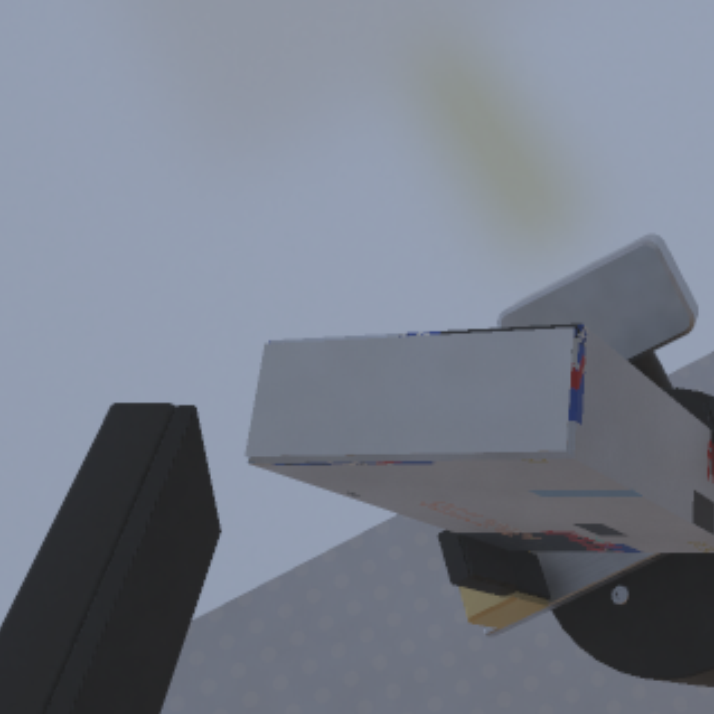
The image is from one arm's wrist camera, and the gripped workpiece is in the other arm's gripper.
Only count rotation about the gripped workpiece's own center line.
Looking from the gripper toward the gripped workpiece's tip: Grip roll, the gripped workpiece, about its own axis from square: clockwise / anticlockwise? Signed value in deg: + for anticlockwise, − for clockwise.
24
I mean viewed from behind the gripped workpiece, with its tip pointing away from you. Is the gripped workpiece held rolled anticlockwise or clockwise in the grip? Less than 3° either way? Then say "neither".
Anticlockwise
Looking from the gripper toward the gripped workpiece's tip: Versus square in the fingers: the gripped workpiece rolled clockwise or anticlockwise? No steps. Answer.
Anticlockwise
